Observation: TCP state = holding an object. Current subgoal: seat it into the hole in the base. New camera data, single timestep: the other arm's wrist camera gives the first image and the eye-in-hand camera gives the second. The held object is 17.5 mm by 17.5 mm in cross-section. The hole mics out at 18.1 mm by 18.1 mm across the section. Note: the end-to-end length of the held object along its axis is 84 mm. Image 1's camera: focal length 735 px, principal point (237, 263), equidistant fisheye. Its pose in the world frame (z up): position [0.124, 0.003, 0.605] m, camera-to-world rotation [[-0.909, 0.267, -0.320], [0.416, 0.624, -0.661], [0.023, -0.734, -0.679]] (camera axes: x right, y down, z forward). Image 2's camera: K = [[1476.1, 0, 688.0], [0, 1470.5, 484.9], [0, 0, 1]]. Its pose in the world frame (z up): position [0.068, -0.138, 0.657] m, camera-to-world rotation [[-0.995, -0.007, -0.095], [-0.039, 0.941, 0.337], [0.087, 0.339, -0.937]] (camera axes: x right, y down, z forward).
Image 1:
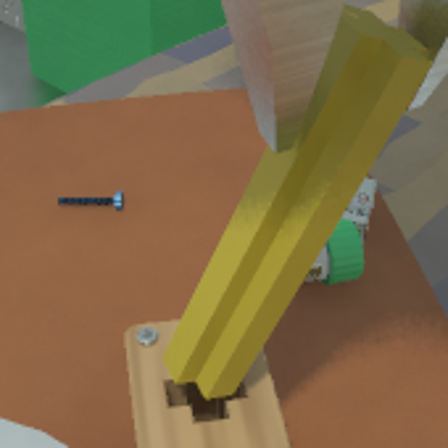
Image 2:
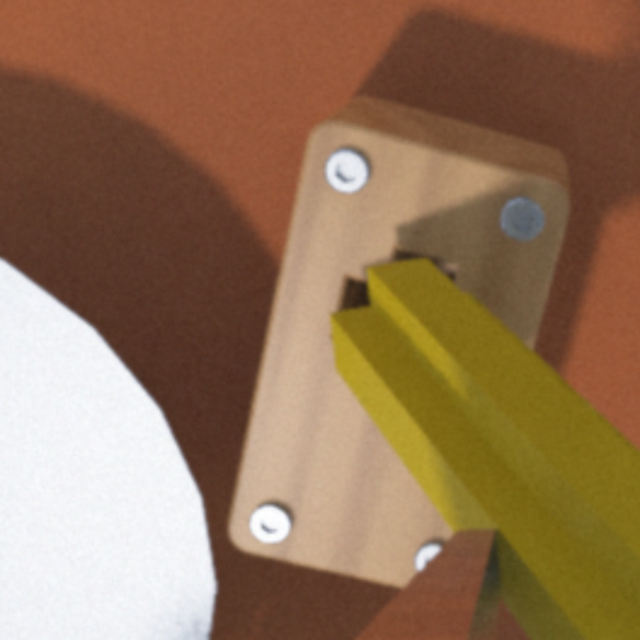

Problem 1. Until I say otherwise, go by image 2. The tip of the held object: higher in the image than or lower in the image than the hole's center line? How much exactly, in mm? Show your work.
Tip at (403, 330), hole at (411, 325)
Gap along the axis ≈ 6.8 mm
Pushed straight in, it lands at (408, 317)
Its miss has a component of 8.0 px toward the top of the picture
Scale that way ≈ 7.69 px/mm
Offset = 8.0 / 7.69 = 1.0 mm
Answer: 1.0 mm higher

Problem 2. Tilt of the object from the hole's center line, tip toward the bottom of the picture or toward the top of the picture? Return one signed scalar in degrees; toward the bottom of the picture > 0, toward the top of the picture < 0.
-6

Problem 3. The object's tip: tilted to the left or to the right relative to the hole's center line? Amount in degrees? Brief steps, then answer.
Tip at (403, 330)
50 mm back along its center line: (549, 494)
If it were straight, that would be at (351, 462)
The difference has a component of 192.7 px to the right
At about 10.85 px/mm, that's 192.7 / 10.85 = 17.8 mm
Its tail end leans asin(17.8 / 50) = 21° that way, so its tip points to the left
Answer: 21° left

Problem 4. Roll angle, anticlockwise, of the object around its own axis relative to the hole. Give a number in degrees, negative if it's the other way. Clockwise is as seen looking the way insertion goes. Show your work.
Across its tip, its midline runs from (332, 341) to (471, 319)
Matched to the hole, that would run from (333, 319) to (469, 340)
So it's rolled about 18° anticlockwise
Answer: 18

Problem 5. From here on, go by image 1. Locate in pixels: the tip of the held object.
(202, 366)

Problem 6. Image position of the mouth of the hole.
(205, 387)

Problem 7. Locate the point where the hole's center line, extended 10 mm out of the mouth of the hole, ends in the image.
(205, 360)

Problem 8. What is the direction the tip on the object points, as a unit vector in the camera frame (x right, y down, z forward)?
[-0.38, 0.72, 0.57]

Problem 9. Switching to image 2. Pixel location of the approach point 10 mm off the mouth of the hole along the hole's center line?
(403, 345)

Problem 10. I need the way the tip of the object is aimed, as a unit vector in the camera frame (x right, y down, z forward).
[-0.43, -0.40, 0.81]

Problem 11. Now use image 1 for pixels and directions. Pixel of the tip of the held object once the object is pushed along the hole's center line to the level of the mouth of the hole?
(202, 384)

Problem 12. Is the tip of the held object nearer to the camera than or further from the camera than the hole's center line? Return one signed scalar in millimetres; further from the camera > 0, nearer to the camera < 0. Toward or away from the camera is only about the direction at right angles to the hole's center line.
0.8

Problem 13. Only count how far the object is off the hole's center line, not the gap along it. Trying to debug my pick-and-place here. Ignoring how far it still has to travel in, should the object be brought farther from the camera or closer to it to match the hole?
Closer
